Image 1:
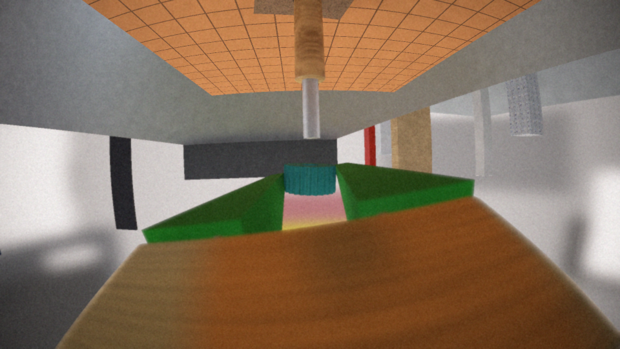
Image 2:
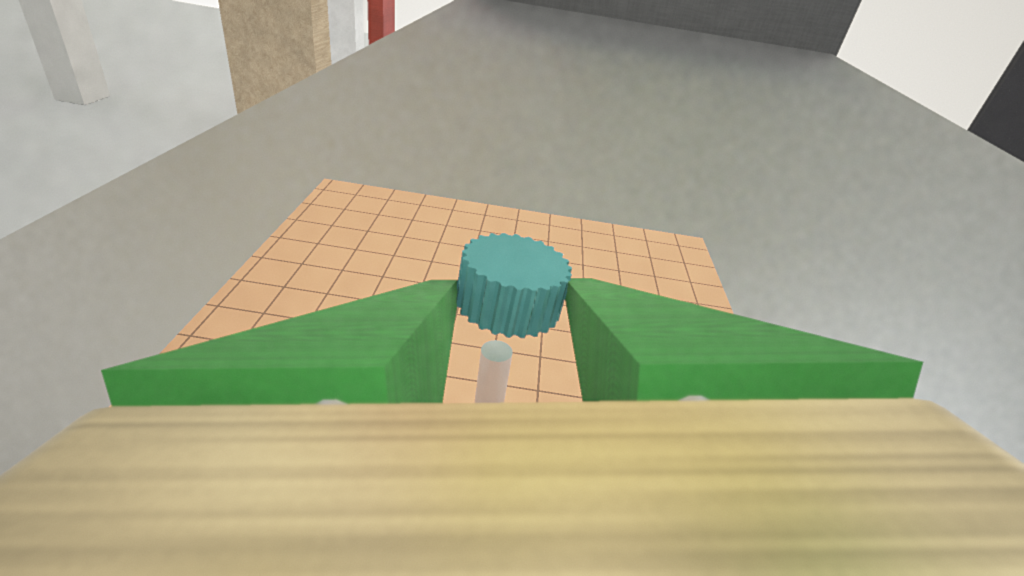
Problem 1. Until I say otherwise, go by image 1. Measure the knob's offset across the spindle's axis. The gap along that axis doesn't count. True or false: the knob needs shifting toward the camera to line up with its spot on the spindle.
True
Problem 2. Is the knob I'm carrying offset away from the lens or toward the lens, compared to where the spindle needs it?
It's offset away from the lens.
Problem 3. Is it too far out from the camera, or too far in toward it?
Too far out from the camera, 3 mm.
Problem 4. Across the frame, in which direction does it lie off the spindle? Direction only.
left
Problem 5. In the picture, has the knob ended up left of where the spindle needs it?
Yes
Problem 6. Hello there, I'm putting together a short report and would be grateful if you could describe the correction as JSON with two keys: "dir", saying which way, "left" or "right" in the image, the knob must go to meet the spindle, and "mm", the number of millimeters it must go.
{"dir": "right", "mm": 1}
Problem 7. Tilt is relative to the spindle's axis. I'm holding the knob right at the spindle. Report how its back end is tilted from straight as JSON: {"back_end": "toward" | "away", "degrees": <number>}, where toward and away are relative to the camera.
{"back_end": "away", "degrees": 3}
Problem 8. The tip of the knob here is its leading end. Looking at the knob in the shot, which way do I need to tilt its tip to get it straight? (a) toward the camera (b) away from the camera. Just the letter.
b
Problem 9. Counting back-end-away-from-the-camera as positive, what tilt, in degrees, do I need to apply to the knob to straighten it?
-3 degrees
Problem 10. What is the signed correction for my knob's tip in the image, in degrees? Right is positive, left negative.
-3°
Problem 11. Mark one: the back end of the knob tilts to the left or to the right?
left
